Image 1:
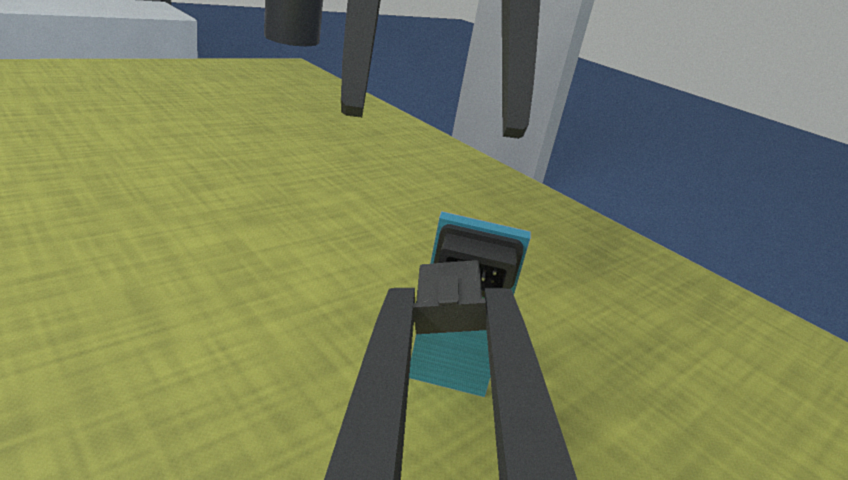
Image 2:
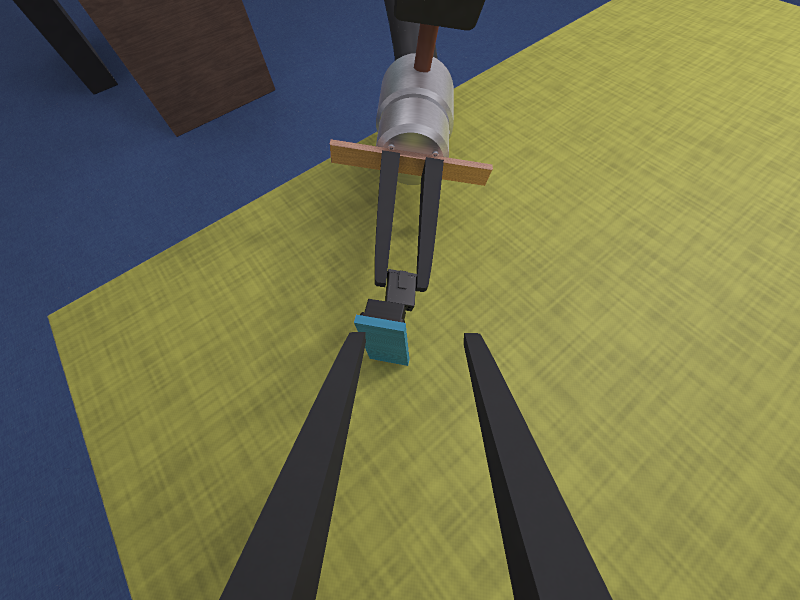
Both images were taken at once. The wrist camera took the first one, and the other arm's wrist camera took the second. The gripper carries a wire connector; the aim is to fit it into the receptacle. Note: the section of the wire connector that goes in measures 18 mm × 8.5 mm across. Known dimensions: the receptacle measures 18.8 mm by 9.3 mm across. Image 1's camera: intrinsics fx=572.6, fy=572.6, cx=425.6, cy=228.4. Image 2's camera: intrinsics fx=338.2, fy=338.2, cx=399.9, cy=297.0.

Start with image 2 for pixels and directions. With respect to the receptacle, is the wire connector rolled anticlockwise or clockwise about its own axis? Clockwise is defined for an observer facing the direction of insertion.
anticlockwise
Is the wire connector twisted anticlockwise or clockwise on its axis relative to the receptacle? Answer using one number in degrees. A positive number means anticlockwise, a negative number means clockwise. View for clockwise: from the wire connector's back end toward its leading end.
15.5
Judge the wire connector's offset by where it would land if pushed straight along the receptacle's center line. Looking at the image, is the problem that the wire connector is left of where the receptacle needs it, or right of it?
It's right of it.
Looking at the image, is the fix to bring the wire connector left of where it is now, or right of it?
The fix is to bring it left.
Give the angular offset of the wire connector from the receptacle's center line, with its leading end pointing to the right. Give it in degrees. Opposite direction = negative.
7.6
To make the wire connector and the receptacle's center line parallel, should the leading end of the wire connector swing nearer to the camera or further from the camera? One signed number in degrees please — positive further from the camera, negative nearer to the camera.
1.0
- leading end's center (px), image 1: (449, 273)
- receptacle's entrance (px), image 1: (474, 275)
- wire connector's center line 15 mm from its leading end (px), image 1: (449, 301)
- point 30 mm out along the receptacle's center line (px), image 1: (463, 333)
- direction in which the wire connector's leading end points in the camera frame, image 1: [0.04, -0.45, 0.89]
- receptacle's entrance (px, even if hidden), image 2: (387, 306)
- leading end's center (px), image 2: (399, 306)
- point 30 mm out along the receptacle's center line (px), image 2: (397, 266)
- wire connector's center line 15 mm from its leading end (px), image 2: (400, 285)
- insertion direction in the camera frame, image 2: [-0.21, 0.87, -0.45]
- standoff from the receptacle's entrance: 1.4 mm
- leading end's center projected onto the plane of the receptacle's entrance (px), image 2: (398, 308)
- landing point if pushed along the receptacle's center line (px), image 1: (450, 271)
